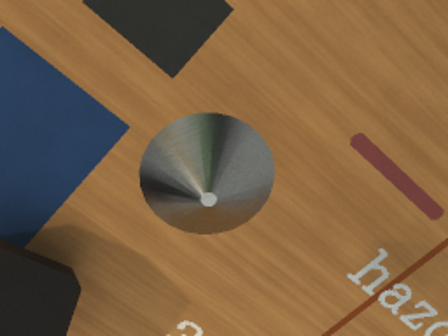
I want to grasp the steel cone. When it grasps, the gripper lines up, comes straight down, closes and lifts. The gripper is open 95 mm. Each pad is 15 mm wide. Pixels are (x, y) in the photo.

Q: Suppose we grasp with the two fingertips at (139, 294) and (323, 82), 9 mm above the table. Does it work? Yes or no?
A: No
